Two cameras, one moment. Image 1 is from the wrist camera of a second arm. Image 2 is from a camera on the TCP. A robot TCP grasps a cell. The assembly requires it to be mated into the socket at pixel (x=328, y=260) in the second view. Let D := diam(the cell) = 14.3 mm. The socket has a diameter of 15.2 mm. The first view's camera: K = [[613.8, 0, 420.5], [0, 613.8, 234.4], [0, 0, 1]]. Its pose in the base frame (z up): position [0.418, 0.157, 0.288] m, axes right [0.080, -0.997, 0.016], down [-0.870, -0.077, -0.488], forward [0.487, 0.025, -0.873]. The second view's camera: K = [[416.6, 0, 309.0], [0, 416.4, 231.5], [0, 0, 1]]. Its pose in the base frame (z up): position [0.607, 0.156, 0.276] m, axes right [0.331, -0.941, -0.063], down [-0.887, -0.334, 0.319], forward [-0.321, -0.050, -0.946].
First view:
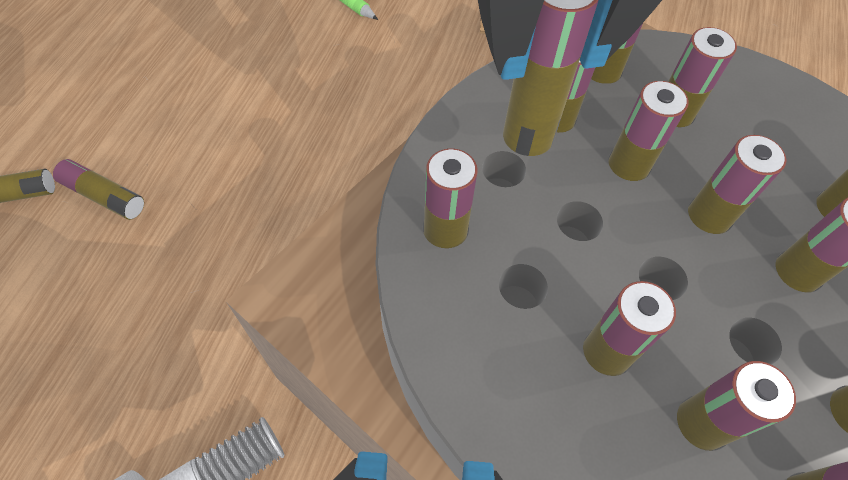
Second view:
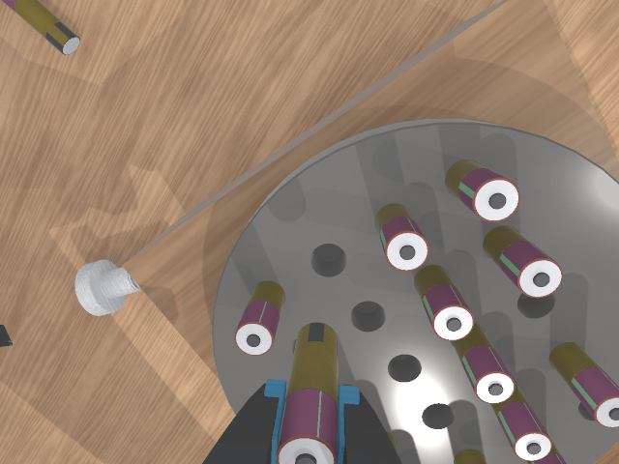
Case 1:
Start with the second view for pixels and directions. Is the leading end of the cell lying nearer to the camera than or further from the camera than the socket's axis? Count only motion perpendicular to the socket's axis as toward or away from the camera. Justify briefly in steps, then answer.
The second view: leading end at [317, 339], socket at [328, 260]
The first view: leading end at [528, 136], socket at [504, 168]
Let g be the gap along the axis, d the offset away from the second view's camera, and s the offset to the right in the second view
s ≈ -2.2 mm
In the second view it looks 27.5 mm out along the axis: 0.38 g + 0.92 d + 0.02 s = 27.5
In the first view it looks 10.3 mm out along the axis: 0.59 g - 0.72 d + 0.36 s = 10.3
Solving: g = 36.8 mm, d = 14.7 mm
Final answer: Further
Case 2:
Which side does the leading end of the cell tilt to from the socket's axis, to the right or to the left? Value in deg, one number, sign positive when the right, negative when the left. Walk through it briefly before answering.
Leading end at [317, 339]
30 mm back along its center line: [311, 400]
If it were straight, that would be at [312, 400]
The difference has a component of 0.8 px to the left
At about 3.6 px/mm, that's 0.8 / 3.6 = 0.2 mm
Its tail end leans asin(0.2 / 30) = 0° that way
Final answer: 0
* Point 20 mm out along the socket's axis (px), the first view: [512, 132]
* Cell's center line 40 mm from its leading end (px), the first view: [557, 24]
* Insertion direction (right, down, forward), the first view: [-0.02, 0.49, 0.87]
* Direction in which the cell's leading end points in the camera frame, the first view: [-0.01, 0.49, 0.87]
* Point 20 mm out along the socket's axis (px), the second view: [327, 281]
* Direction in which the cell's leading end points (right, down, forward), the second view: [0.07, -0.32, 0.95]
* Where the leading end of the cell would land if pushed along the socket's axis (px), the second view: [321, 291]
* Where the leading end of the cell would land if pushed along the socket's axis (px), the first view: [509, 205]
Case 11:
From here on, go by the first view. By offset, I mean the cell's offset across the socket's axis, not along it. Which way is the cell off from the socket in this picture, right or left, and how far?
Right, 4.8 mm
